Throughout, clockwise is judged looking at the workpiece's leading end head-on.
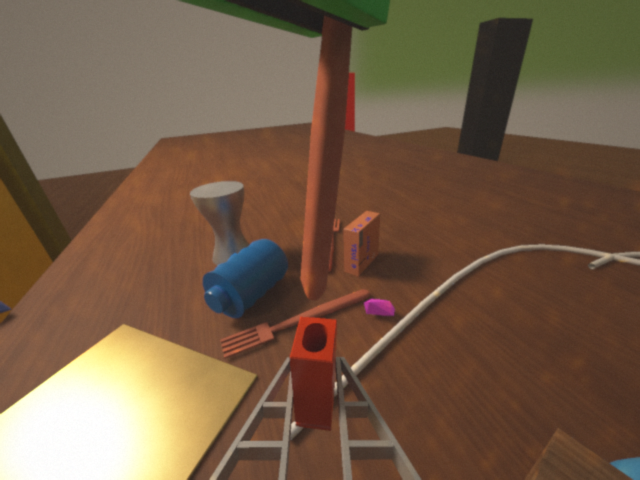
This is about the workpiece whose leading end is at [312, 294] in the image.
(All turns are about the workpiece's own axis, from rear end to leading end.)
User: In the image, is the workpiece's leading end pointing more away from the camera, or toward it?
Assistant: away
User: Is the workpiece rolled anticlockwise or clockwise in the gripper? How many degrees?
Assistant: anticlockwise, 22°
